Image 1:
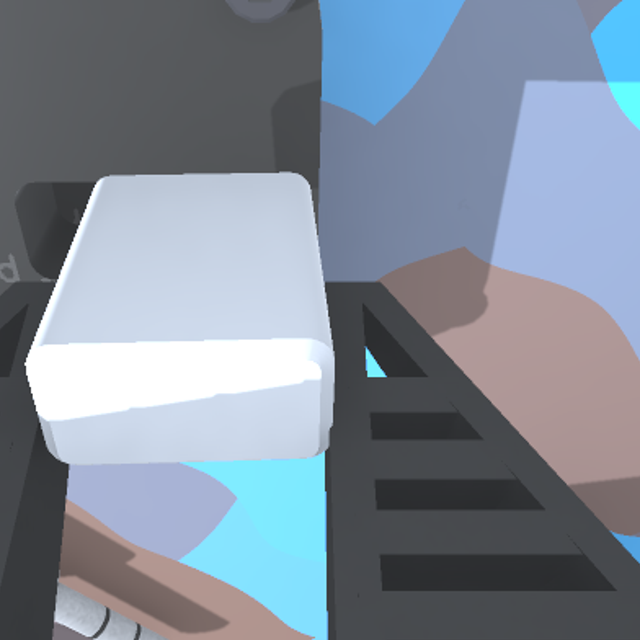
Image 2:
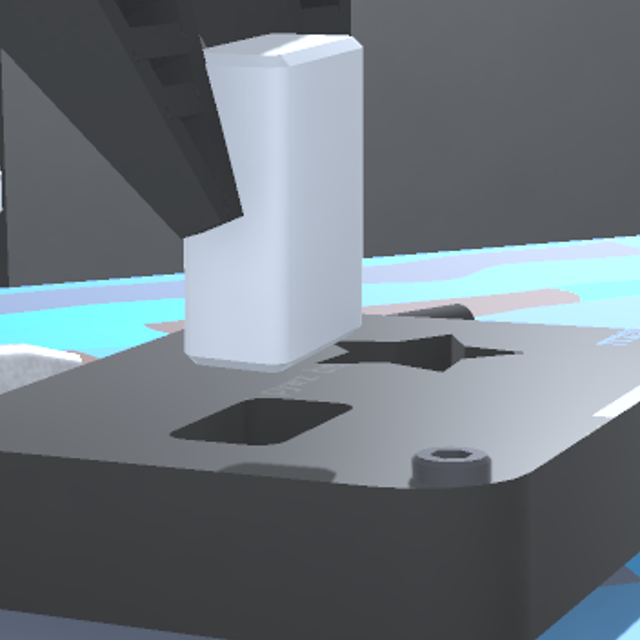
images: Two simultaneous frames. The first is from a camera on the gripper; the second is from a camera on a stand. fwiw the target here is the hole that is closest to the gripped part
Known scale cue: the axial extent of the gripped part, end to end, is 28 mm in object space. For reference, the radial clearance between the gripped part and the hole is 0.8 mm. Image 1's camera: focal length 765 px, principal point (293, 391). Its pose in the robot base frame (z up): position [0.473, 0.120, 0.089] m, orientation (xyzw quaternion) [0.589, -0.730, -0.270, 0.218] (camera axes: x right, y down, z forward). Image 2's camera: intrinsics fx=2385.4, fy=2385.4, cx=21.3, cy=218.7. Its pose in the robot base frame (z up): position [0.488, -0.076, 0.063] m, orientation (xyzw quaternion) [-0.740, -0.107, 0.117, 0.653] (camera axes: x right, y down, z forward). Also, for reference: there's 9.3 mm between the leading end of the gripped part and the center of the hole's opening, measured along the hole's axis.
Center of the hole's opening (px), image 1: (119, 233)
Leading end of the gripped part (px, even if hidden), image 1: (205, 222)
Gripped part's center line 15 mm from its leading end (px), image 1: (196, 308)
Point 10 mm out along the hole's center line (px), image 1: (102, 284)
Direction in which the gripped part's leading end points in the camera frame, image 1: [-0.04, -0.62, 0.78]
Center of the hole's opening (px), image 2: (263, 420)
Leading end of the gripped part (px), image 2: (275, 348)
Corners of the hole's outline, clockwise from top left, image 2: (159, 437), (253, 396), (361, 404), (273, 447)
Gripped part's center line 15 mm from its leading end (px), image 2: (274, 185)
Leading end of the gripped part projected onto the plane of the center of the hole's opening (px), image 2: (277, 447)
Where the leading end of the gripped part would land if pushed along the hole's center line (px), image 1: (213, 178)
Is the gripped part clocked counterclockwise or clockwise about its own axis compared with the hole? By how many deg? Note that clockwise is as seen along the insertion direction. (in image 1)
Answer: 0°
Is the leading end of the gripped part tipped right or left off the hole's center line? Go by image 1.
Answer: Left
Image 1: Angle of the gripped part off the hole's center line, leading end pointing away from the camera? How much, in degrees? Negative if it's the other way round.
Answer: 3
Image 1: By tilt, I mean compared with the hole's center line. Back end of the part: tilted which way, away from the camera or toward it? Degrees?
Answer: Toward the camera, 3°
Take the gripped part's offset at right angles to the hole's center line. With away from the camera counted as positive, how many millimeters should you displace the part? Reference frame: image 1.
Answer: 9.5 mm
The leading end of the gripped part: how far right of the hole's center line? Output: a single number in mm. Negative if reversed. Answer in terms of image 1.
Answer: 7.8
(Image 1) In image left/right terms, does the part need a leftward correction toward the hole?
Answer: Yes
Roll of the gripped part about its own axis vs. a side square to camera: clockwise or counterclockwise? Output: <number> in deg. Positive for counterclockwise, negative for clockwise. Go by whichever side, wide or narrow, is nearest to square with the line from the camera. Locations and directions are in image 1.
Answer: 10
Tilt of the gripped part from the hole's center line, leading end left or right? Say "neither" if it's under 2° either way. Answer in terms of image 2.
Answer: neither
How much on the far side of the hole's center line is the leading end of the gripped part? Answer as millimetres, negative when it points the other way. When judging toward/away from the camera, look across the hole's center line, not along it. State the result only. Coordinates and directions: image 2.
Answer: -12.2
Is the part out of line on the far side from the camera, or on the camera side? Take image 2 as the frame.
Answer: On the camera side, 12.2 mm.
